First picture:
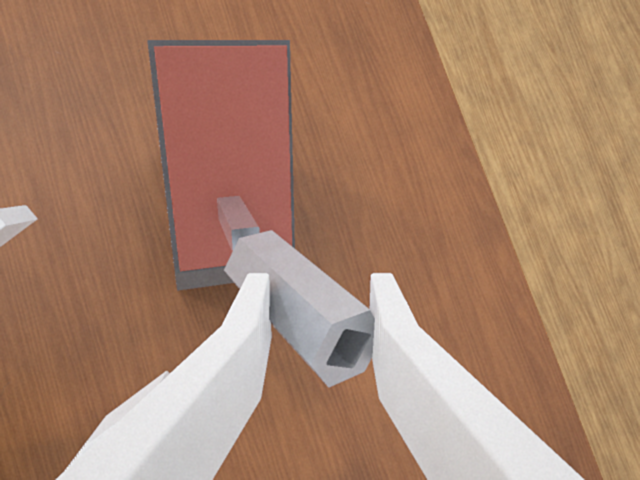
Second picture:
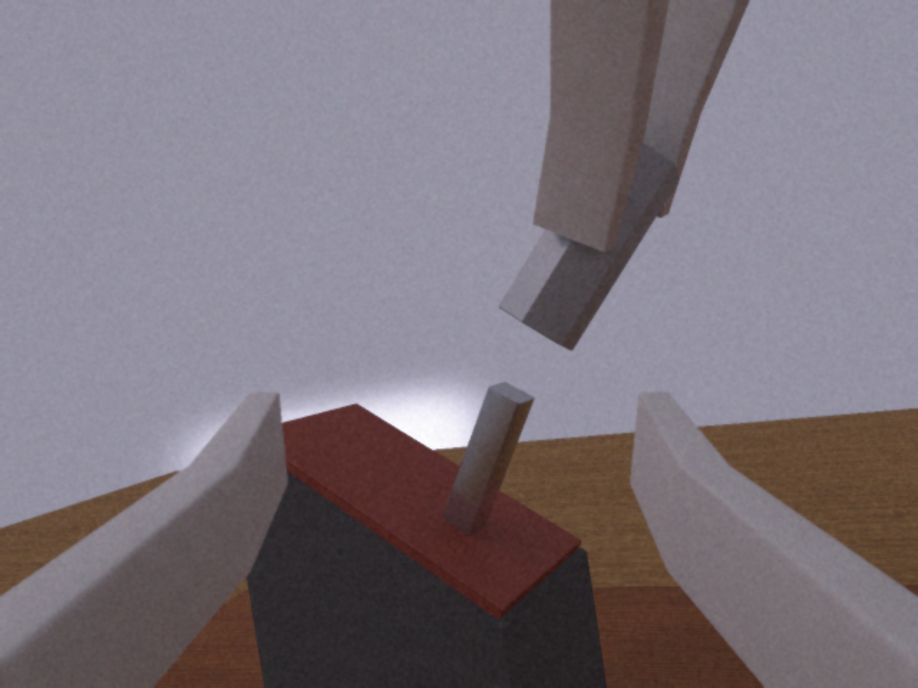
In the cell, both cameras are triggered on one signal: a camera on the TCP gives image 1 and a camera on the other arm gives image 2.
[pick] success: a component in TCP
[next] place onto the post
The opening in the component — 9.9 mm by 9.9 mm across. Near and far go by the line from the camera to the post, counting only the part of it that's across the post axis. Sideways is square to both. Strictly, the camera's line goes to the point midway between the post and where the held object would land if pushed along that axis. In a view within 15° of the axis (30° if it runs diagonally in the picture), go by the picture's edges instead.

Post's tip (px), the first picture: (246, 241)
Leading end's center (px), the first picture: (256, 260)
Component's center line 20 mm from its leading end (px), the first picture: (288, 291)
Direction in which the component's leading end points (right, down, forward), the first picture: [-0.54, -0.40, 0.74]
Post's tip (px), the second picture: (511, 392)
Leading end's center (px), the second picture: (535, 329)
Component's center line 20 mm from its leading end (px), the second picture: (578, 259)
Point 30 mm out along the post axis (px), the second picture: (552, 282)
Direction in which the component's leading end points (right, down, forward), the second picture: [-0.52, 0.85, 0.10]
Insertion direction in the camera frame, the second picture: [-0.31, 0.91, 0.29]
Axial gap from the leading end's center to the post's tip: 17.5 mm
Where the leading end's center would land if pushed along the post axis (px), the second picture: (511, 392)
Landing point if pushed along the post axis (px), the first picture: (246, 241)
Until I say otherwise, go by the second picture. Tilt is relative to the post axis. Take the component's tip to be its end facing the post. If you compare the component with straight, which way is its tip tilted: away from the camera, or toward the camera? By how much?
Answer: Toward the camera, 12 degrees
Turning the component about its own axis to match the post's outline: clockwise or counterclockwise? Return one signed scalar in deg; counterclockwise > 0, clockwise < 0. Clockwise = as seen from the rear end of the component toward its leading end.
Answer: 29
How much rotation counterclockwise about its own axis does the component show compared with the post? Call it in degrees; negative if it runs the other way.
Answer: -29
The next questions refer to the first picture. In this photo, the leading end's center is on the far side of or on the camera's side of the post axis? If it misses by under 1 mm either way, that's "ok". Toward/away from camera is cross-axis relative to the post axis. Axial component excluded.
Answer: ok
